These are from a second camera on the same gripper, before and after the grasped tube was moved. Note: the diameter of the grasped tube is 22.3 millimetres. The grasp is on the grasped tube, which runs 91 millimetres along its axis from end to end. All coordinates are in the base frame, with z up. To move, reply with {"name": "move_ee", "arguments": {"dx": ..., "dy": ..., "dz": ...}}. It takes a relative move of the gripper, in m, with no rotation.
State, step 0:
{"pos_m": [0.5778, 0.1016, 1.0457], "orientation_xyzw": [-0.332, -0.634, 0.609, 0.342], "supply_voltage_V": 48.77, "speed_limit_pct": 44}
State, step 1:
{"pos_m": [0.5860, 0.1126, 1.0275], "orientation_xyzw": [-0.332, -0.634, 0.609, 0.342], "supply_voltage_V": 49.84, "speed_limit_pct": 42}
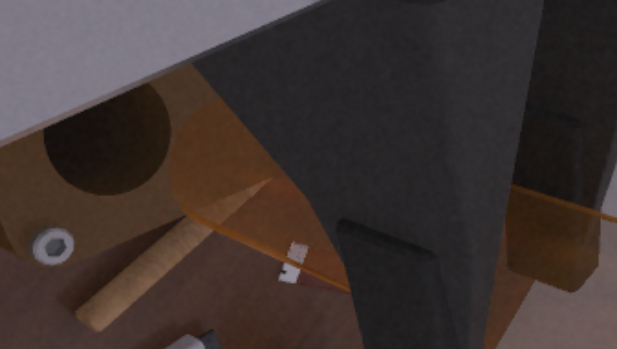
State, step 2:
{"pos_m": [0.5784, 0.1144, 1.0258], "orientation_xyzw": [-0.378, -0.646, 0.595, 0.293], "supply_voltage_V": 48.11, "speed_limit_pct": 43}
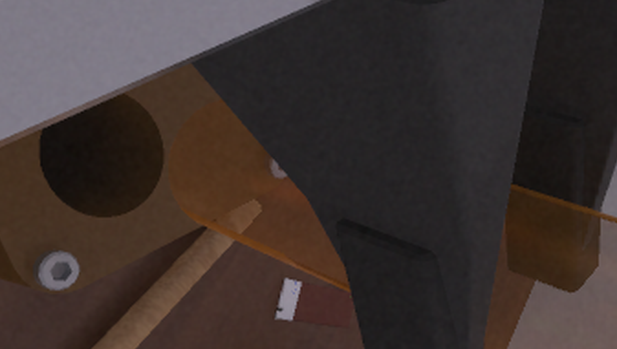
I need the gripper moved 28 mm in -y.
{"name": "move_ee", "arguments": {"dx": 0.0000, "dy": -0.0280, "dz": 0.0000}}
